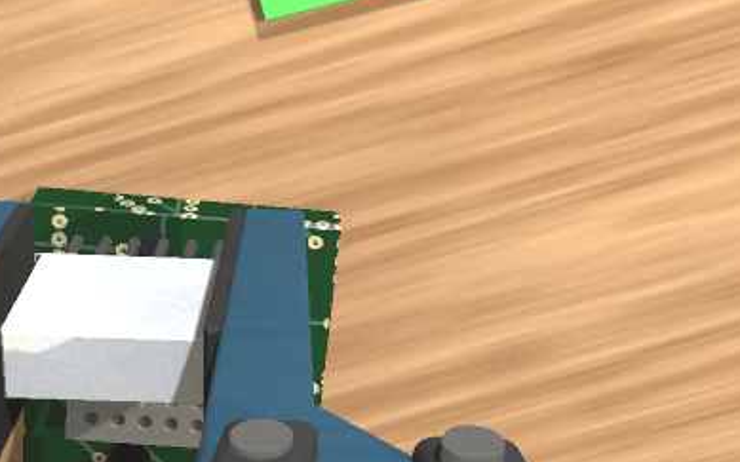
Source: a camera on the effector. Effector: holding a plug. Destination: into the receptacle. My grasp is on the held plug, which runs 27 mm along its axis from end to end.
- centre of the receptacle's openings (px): (158, 412)
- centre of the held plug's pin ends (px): (149, 255)
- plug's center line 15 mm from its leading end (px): (128, 314)
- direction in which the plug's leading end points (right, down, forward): [0.00, -0.34, 0.94]
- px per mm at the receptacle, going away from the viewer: 6.7
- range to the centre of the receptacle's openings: 16.8 cm
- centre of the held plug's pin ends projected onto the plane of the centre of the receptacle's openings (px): (153, 243)
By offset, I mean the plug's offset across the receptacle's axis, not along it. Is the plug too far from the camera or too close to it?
Too close to the camera, by 23.5 mm.
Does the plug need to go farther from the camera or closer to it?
Farther from the camera, by 23.5 mm.
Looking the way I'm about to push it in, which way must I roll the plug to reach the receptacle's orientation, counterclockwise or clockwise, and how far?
Clockwise, 4°.
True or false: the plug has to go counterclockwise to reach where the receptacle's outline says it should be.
False.
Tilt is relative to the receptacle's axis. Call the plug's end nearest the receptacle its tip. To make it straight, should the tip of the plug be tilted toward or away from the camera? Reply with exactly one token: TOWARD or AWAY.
AWAY
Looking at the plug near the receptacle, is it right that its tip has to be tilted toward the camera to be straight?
No
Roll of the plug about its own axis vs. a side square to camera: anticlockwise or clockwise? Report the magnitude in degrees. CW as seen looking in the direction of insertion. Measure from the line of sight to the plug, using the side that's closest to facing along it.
18° anticlockwise
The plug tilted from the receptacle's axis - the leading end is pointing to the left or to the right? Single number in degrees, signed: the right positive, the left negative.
2
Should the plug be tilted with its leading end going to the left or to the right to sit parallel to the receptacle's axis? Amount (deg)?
2° left
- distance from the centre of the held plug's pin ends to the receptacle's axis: 24.2 mm
